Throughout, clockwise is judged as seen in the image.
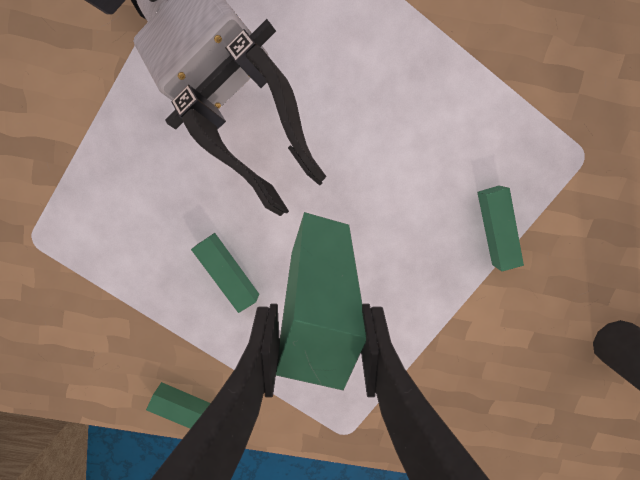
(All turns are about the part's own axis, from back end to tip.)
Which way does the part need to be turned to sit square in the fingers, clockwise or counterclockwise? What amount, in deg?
Counterclockwise, 17°
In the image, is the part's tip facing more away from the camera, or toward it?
Away
